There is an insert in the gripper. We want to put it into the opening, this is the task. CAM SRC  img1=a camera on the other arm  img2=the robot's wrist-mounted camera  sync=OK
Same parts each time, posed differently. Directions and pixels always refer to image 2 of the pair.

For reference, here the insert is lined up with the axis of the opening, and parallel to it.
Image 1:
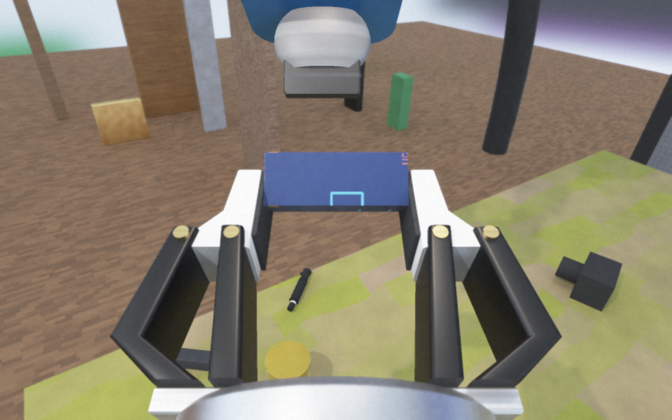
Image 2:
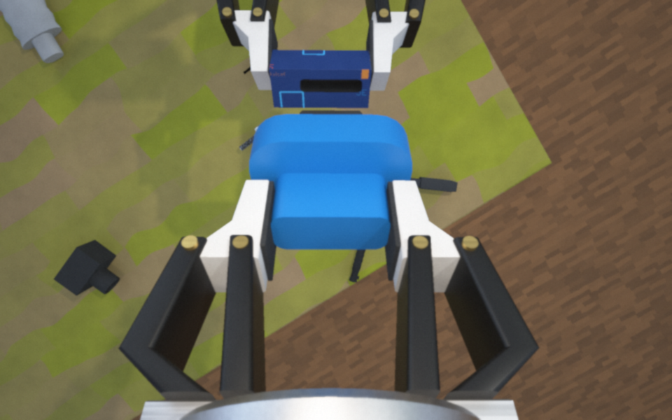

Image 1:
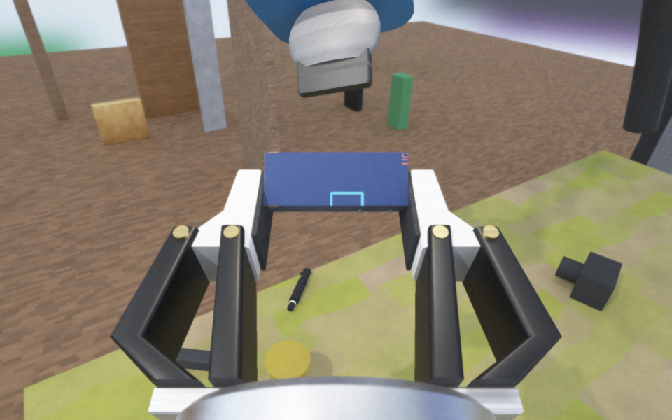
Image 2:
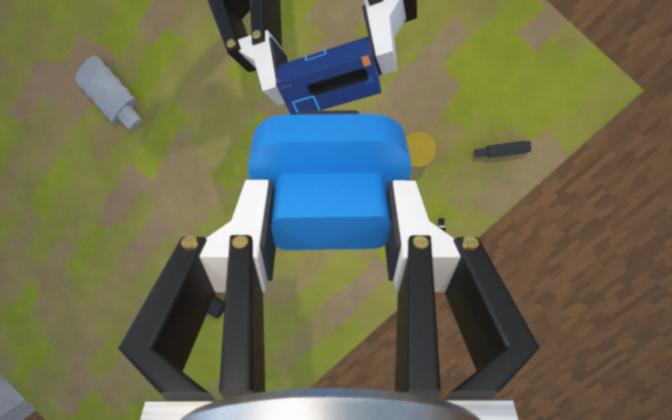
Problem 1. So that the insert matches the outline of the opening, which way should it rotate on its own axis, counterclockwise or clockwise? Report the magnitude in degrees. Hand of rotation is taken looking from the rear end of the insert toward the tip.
counterclockwise, 19°
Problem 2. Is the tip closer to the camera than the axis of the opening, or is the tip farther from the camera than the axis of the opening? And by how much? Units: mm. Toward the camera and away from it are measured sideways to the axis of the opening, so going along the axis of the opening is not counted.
farther, 0.8 mm
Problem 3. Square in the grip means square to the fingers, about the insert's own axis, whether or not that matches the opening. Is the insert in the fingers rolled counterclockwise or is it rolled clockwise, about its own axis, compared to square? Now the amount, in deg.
0°
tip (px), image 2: [328, 114]
